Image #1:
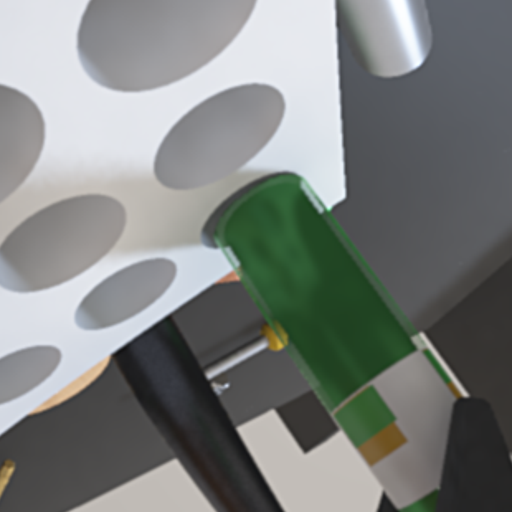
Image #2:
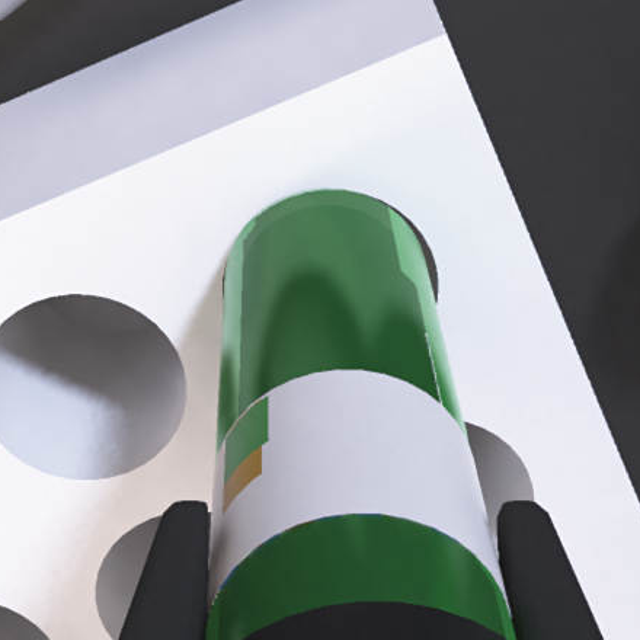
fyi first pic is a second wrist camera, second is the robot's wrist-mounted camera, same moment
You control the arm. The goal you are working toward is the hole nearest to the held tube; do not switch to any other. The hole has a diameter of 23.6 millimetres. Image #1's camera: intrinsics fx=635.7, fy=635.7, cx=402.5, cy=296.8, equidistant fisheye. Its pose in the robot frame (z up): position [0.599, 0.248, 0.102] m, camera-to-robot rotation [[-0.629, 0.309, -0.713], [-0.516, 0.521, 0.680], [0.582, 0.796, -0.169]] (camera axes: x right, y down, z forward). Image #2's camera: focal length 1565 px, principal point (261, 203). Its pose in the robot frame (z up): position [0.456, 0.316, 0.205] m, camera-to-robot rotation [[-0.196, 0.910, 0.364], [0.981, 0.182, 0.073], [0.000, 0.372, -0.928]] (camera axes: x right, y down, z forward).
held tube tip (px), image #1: (259, 207)
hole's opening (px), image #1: (251, 211)
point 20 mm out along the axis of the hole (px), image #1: (306, 291)
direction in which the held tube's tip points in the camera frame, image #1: [-0.58, -0.80, 0.17]
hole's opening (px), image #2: (330, 290)
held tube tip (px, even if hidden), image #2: (325, 278)
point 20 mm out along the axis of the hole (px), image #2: (338, 377)
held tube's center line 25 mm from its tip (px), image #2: (335, 389)
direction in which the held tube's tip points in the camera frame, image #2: [0.00, -0.37, 0.93]
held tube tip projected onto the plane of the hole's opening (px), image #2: (325, 277)
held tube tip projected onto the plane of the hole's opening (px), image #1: (258, 207)
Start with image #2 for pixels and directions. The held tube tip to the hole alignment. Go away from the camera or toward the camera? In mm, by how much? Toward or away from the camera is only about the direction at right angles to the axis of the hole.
1.6 mm away
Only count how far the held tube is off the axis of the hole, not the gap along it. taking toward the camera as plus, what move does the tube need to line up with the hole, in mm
-1.6 mm
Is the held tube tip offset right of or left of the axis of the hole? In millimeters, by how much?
0.4 mm left
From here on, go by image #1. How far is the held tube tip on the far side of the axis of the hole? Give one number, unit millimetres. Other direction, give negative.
0.2
